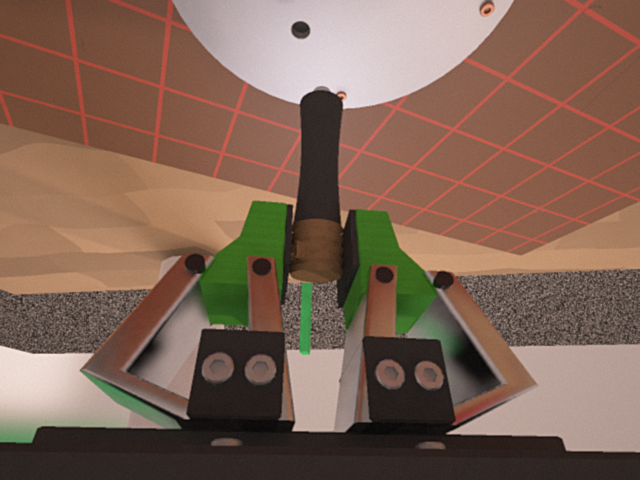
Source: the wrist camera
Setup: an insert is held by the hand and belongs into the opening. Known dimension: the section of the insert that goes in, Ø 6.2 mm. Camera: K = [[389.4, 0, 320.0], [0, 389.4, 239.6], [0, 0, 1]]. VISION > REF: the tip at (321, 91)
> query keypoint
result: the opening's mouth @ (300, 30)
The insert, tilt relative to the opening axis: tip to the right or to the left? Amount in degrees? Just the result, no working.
0°

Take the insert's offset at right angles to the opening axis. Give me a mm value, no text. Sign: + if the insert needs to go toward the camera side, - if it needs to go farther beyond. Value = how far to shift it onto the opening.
1

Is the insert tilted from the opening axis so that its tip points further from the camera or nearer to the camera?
Nearer

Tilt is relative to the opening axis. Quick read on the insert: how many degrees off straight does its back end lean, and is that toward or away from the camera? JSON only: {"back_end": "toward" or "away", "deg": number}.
{"back_end": "away", "deg": 7}

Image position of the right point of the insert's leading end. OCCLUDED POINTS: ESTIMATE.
(331, 92)

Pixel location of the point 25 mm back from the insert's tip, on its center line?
(319, 154)

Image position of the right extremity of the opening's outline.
(310, 31)

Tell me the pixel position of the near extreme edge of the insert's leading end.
(322, 85)

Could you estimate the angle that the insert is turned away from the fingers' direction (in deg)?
16

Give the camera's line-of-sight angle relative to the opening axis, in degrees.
35

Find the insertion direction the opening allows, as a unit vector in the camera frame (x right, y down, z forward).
[0.02, -0.89, 0.46]

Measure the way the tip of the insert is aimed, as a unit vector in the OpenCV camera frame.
[0.03, -0.94, 0.35]

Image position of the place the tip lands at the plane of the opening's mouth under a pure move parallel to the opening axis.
(323, 34)

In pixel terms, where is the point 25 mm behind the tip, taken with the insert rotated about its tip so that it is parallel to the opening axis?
(320, 148)
